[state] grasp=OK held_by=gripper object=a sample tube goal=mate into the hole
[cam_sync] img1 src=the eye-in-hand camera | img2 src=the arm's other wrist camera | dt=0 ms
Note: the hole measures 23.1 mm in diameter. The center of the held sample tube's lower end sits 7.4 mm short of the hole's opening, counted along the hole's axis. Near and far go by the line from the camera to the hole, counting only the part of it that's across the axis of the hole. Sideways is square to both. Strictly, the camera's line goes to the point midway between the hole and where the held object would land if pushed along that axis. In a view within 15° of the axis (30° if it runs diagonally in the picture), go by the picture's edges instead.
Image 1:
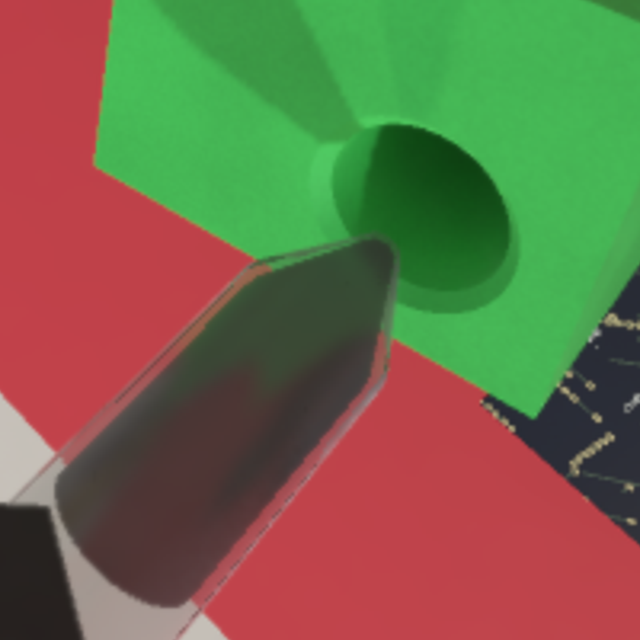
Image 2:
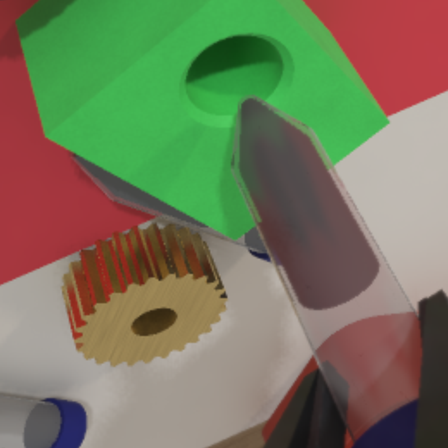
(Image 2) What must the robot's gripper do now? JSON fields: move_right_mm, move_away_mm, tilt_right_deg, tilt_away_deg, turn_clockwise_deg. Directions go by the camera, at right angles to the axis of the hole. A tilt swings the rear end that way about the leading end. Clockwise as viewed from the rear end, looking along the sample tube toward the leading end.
{"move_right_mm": 0.0, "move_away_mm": 0.2, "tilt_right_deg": 0, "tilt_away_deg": 0, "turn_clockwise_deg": 0}
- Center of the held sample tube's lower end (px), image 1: (381, 250)
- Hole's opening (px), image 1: (409, 217)
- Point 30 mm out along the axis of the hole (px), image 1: (277, 359)
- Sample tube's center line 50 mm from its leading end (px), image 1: (127, 530)
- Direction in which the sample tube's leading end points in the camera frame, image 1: [0.63, -0.44, 0.64]
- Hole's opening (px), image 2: (238, 82)
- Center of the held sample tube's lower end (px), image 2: (248, 103)
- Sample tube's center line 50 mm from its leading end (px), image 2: (337, 278)
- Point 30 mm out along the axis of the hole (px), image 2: (285, 175)
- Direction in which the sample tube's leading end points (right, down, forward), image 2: [-0.43, -0.70, 0.57]
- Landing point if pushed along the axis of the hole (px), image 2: (237, 82)
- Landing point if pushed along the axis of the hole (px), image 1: (411, 218)
